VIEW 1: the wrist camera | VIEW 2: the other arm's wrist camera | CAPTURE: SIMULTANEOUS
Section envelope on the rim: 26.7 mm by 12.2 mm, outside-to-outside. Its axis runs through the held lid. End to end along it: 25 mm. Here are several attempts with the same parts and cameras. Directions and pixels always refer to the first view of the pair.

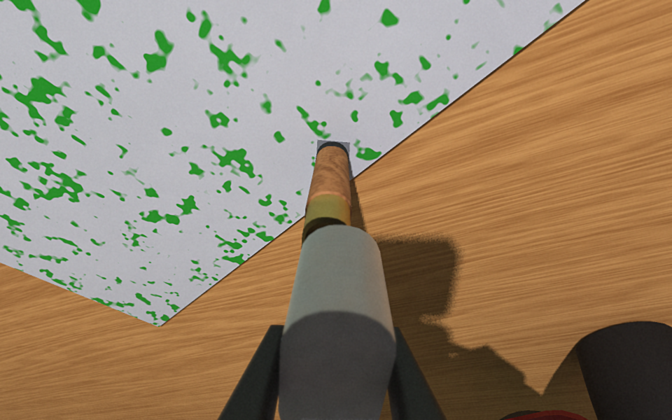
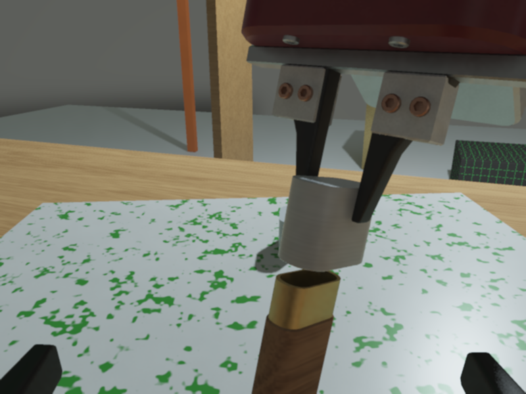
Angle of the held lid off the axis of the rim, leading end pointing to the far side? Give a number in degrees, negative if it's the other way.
0
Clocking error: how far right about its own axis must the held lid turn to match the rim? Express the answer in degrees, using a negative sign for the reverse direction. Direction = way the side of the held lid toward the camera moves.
-1
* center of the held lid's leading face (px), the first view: (336, 284)
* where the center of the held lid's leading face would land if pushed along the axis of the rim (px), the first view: (336, 264)

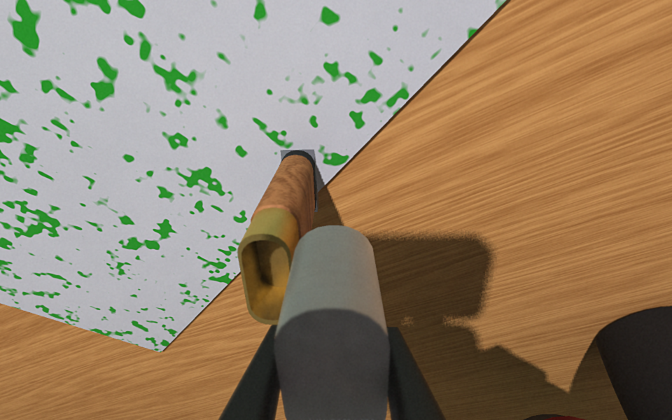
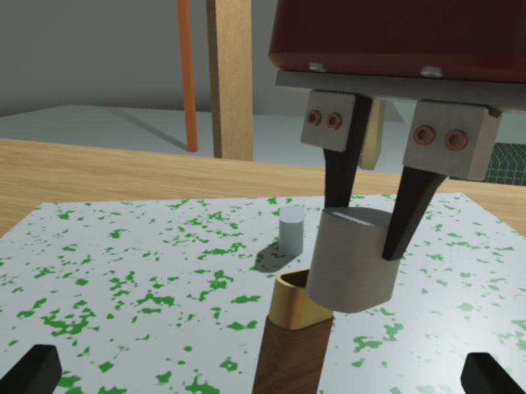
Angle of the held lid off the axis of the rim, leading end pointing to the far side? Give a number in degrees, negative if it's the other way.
0
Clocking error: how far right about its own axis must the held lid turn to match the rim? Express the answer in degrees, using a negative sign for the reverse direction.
+1
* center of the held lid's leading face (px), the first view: (335, 285)
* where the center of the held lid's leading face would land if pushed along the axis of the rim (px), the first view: (335, 283)

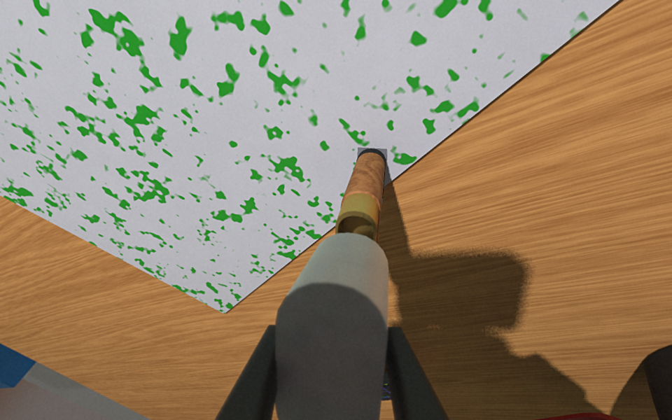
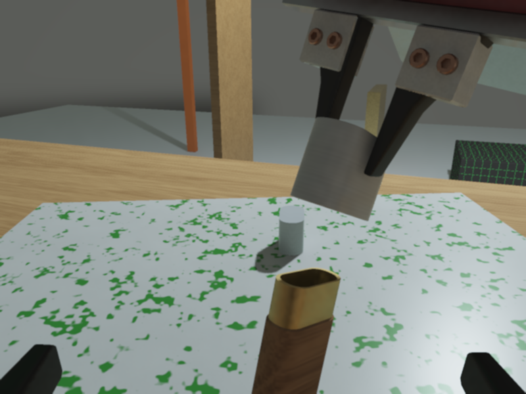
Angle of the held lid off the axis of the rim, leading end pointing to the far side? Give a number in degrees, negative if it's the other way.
+12
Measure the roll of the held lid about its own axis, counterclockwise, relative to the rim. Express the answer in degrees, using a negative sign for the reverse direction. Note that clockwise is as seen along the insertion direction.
0
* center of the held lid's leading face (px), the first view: (347, 297)
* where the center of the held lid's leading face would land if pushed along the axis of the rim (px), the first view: (358, 245)
